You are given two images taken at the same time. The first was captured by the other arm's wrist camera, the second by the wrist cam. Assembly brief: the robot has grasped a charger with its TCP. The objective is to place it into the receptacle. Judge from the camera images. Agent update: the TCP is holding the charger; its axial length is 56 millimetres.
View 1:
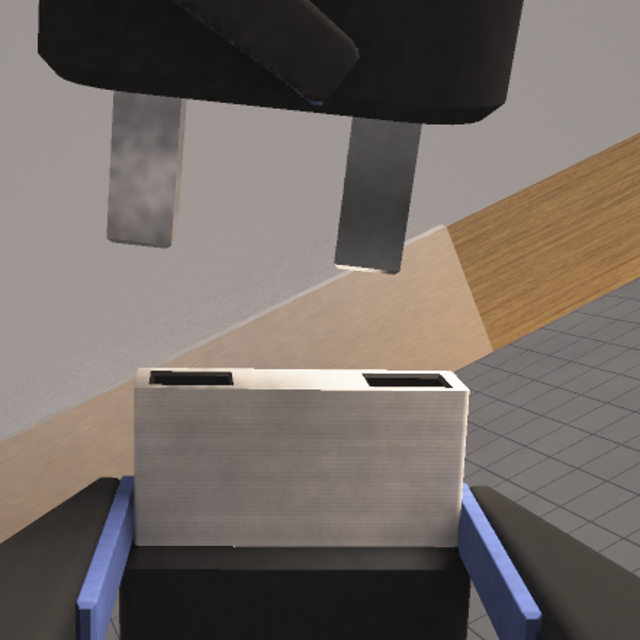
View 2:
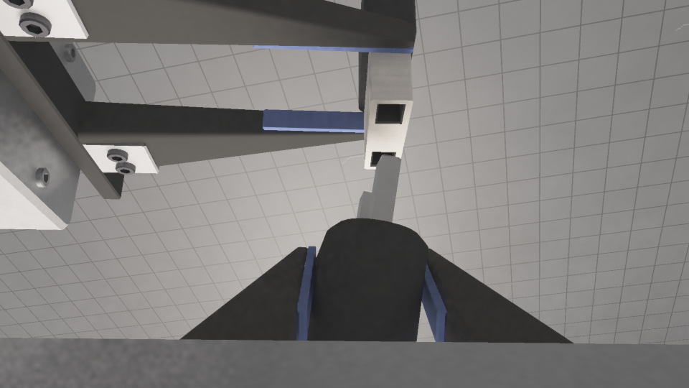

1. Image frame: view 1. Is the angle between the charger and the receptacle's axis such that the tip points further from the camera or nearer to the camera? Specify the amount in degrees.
Further, 8.8°
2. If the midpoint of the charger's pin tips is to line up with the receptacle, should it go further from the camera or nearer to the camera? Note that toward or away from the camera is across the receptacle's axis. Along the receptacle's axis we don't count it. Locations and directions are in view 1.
Further
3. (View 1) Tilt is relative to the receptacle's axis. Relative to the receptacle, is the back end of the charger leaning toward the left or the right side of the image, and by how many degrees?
Toward the right side, 4.3 degrees
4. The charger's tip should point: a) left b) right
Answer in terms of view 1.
b
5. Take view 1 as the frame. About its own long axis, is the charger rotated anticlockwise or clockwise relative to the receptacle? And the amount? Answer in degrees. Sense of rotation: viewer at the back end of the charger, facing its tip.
Clockwise, 7.3°
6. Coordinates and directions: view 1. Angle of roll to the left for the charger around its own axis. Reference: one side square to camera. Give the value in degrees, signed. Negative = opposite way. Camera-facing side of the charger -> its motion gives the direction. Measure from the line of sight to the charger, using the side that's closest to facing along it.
3.1
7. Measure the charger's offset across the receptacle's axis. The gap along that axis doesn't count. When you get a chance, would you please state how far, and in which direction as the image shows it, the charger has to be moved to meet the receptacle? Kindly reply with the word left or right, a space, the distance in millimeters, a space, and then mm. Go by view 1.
right 4.9 mm
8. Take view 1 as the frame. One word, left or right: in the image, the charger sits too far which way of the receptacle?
left
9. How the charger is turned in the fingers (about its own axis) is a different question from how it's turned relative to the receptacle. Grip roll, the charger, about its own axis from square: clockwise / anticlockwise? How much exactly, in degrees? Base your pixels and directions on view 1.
Clockwise, 7.0°
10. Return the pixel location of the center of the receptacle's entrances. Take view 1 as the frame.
(299, 379)
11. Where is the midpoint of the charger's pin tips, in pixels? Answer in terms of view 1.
(253, 254)
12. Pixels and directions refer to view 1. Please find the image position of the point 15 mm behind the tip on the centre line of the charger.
(268, 98)
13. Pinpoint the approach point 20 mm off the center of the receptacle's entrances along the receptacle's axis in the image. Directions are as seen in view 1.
(305, 181)
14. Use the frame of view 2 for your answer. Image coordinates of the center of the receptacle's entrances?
(386, 138)
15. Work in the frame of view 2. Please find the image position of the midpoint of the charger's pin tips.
(378, 179)
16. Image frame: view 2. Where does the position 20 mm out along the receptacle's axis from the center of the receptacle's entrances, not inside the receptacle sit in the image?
(388, 217)
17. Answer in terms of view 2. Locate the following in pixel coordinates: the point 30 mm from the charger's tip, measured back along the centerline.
(357, 314)
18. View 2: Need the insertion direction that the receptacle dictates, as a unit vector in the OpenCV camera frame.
[0.01, -0.92, 0.40]
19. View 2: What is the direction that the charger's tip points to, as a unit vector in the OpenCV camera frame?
[0.17, -0.93, 0.34]
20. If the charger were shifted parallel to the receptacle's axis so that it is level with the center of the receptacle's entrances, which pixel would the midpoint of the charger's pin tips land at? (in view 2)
(377, 127)
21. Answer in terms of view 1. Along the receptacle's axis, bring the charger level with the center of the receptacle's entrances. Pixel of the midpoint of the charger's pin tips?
(250, 383)
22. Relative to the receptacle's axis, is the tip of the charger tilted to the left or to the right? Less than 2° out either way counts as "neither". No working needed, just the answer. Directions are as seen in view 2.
Right
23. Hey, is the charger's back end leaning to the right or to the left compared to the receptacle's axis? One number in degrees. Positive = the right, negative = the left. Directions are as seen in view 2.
-9.4
